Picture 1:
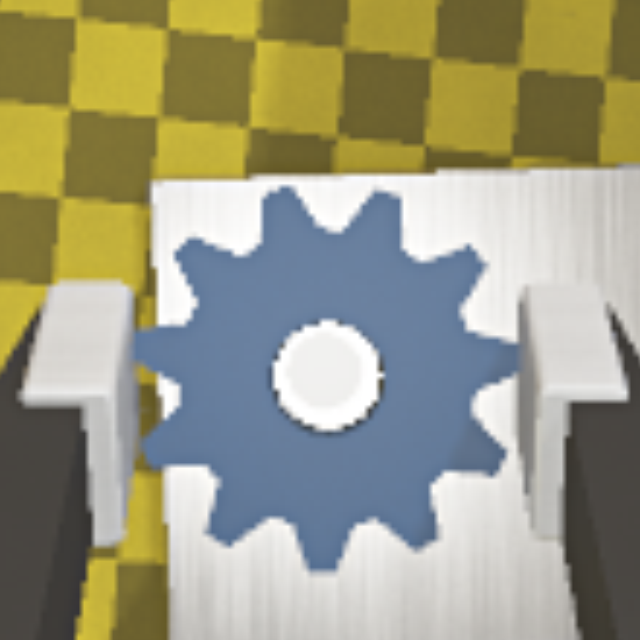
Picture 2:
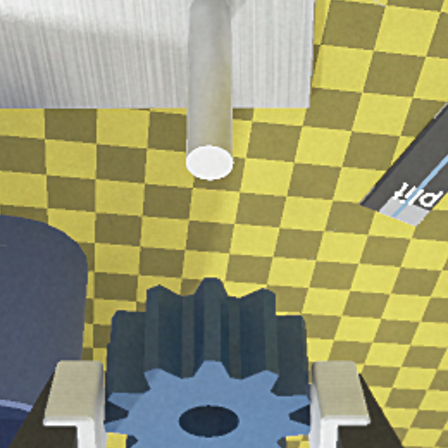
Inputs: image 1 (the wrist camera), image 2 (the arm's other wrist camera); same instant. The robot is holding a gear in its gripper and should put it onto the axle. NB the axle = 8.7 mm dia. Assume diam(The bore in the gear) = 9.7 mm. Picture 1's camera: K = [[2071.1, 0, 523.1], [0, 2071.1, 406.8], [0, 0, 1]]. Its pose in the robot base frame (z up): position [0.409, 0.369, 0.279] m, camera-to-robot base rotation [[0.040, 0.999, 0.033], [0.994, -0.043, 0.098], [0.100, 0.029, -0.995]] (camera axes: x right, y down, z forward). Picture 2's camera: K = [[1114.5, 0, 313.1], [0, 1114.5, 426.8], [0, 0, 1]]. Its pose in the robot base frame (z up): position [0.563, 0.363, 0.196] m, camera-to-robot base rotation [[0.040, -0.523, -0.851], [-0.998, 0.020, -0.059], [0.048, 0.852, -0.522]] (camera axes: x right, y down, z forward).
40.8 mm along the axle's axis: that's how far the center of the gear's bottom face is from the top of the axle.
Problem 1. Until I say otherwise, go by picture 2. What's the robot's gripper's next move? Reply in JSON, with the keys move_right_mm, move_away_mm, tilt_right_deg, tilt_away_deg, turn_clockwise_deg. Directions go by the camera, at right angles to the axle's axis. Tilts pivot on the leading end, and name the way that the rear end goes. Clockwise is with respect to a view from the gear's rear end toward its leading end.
{"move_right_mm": 0.1, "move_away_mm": 0.0, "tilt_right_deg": 0, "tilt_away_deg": 0, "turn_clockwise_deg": 0}
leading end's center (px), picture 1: [327, 375]
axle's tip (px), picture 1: [324, 370]
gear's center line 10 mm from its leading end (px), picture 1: [327, 377]
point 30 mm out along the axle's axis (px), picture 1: [325, 374]
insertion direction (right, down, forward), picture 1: [-0.10, -0.03, 0.99]
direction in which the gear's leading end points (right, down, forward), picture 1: [-0.09, -0.03, 1.00]
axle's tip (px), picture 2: [209, 163]
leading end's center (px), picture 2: [208, 341]
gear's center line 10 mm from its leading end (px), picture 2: [208, 391]
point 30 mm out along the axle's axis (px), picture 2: [209, 290]
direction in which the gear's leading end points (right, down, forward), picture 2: [-0.05, -0.85, 0.52]
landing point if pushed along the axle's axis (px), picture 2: [208, 163]
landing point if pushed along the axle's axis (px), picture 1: [325, 370]
